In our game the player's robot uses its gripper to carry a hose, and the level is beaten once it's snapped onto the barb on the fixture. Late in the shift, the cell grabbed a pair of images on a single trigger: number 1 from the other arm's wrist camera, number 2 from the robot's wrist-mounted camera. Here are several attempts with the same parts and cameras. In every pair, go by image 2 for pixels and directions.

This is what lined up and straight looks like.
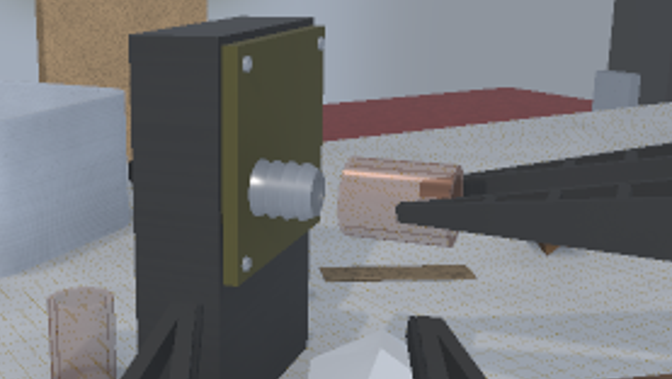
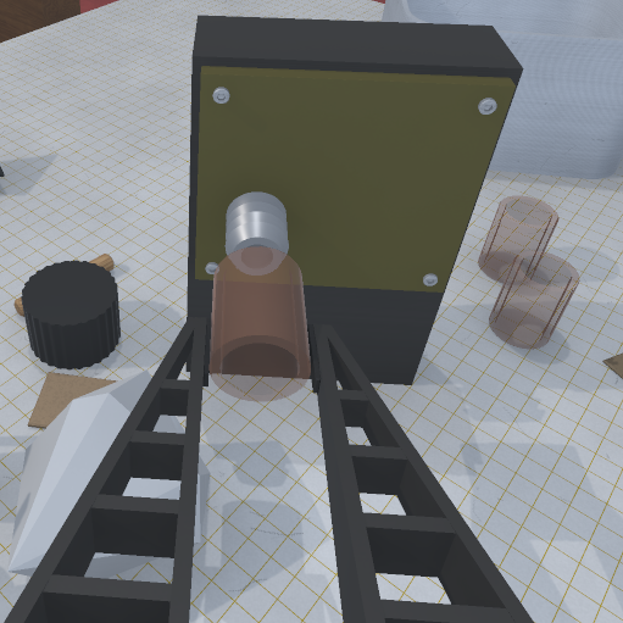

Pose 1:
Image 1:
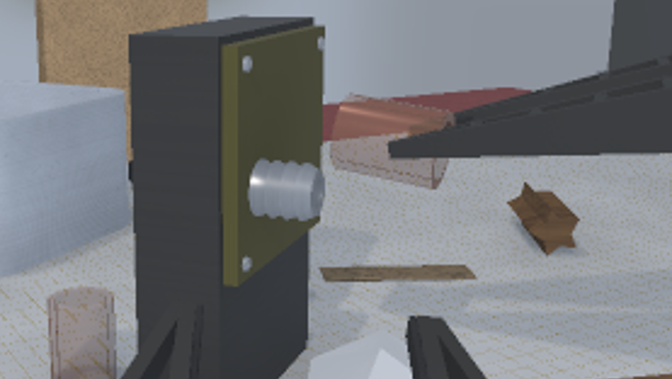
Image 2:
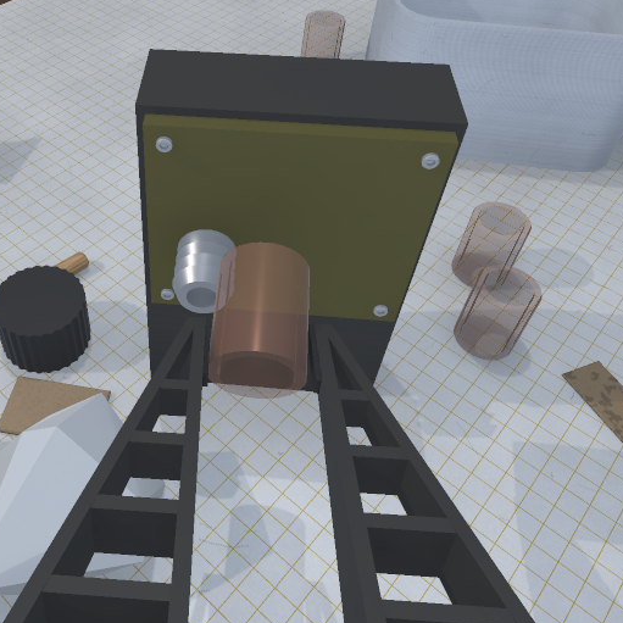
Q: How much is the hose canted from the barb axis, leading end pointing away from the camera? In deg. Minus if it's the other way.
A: -7
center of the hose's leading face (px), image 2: (264, 269)
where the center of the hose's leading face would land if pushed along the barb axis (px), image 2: (264, 262)

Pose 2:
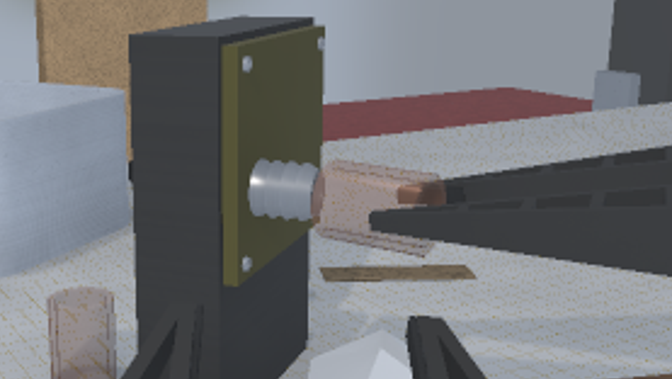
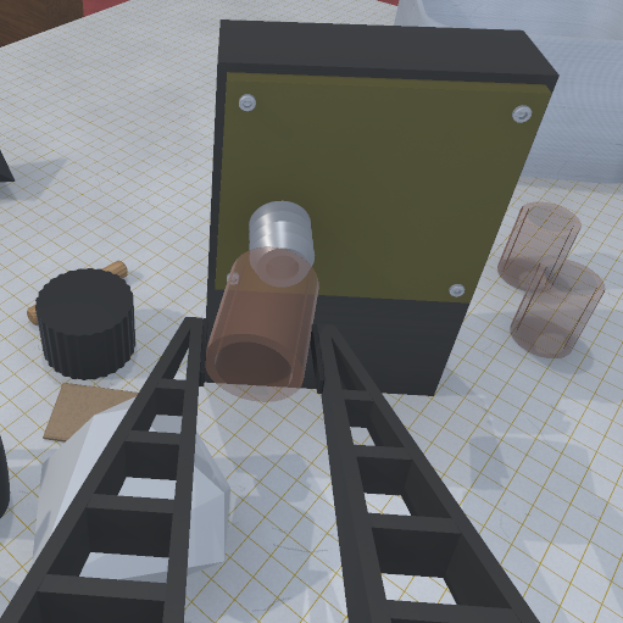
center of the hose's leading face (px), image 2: (274, 280)
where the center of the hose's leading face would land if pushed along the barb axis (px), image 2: (273, 269)

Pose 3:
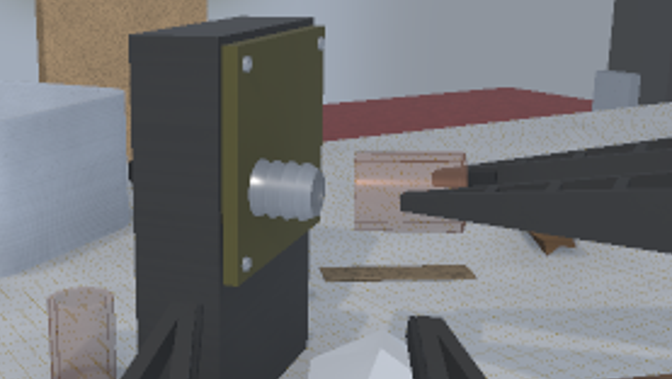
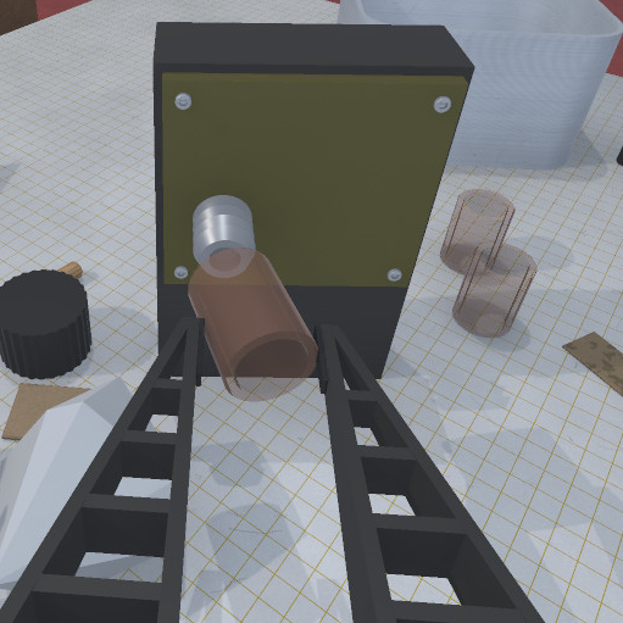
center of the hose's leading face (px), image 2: (230, 282)
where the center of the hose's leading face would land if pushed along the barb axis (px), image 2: (228, 255)
